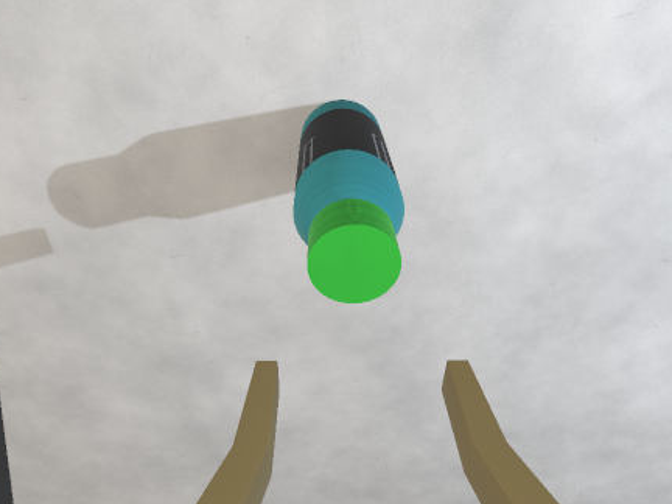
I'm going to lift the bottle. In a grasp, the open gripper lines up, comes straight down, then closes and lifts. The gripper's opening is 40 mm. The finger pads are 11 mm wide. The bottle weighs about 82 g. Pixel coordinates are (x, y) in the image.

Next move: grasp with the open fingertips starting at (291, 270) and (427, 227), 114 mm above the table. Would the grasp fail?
Yes
